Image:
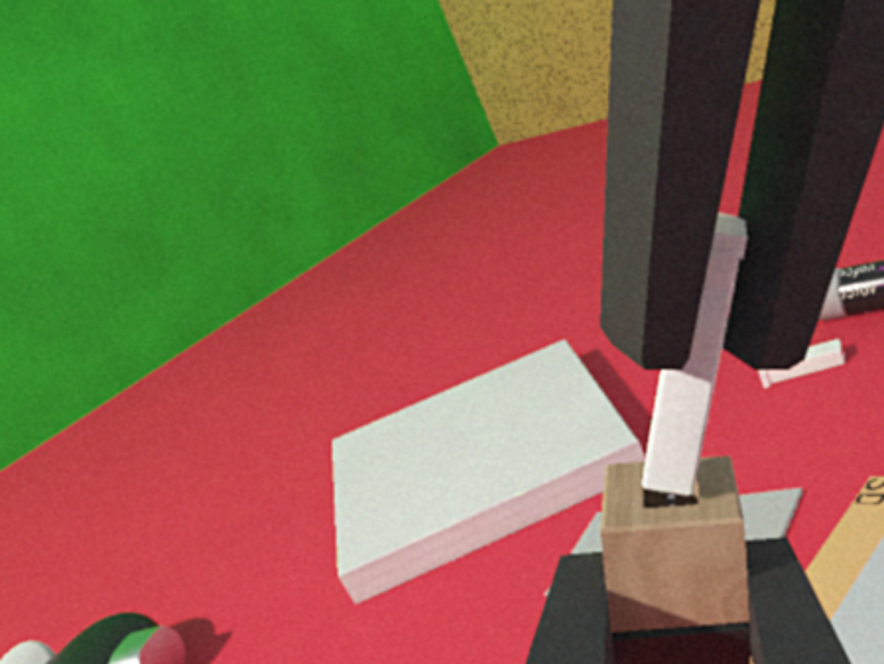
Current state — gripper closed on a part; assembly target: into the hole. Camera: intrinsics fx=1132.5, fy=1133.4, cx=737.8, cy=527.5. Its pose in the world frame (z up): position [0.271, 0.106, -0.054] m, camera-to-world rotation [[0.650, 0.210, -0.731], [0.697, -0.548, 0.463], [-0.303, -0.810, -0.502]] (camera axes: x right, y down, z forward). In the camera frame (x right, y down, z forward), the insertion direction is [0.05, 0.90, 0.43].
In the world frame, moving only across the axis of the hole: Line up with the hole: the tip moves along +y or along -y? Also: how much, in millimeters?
0.0 mm
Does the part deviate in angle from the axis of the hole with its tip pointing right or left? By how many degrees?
Left, 14°
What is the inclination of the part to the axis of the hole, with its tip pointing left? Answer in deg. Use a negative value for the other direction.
14
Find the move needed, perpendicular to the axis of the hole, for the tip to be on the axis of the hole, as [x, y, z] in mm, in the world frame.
[0.0, 0.0, 0.0]
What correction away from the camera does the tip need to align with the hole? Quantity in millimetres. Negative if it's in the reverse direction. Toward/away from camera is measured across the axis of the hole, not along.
0.0
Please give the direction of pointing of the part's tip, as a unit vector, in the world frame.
[-0.24, -0.43, -0.87]
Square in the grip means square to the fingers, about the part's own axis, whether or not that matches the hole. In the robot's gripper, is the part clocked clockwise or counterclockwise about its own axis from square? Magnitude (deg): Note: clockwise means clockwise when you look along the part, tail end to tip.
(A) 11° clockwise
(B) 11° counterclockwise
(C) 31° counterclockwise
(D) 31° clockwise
D
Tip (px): (668, 477)
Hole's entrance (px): (670, 489)
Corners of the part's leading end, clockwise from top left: (646, 457), (694, 465), (692, 498), (641, 489)
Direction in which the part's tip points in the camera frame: [-0.19, 0.89, 0.42]
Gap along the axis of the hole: 1.5 mm
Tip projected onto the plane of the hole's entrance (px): (669, 489)
